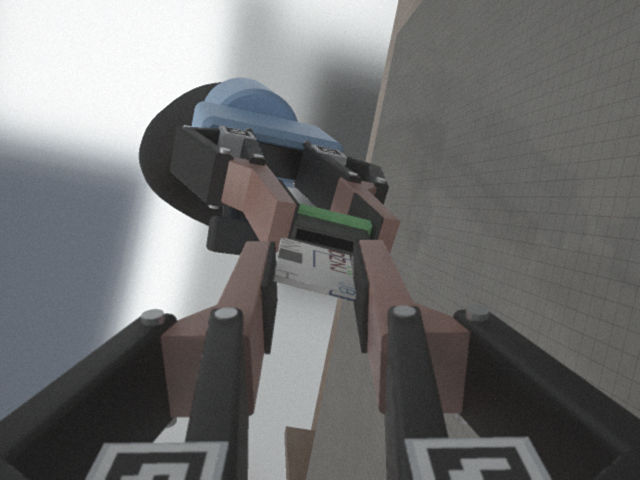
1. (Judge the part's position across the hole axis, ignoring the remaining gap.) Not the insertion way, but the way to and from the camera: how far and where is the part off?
2.1 mm too close to the camera
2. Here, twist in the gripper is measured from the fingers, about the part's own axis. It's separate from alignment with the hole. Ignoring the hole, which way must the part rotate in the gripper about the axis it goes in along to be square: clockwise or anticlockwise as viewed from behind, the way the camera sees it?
anticlockwise
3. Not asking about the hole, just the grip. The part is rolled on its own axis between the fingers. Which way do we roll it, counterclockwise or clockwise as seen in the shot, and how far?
Counterclockwise, 16°
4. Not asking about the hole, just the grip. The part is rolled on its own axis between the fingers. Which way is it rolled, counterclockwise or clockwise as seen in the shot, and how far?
Clockwise, 16°
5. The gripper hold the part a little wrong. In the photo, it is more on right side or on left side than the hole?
Left side
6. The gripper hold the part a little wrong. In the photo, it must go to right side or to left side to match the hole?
Right side
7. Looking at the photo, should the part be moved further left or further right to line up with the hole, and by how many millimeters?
Further right, 5.8 mm
